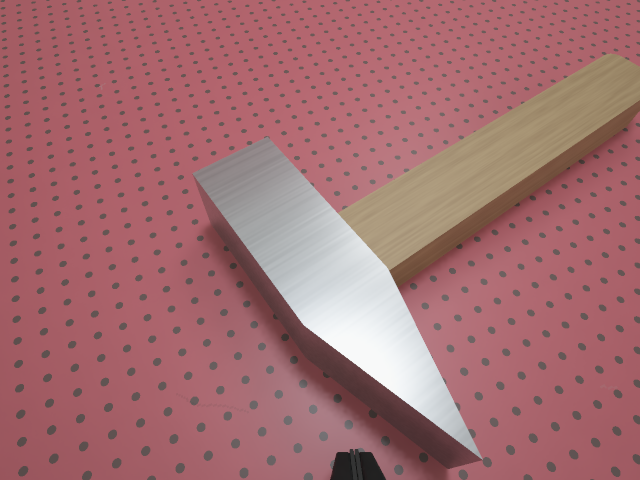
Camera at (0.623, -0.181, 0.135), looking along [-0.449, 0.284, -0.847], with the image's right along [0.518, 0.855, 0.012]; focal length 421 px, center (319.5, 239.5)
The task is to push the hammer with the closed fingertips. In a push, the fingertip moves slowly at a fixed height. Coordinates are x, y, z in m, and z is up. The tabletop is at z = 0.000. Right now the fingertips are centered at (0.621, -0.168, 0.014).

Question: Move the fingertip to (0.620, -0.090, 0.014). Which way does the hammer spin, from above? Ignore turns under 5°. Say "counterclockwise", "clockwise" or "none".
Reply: counterclockwise
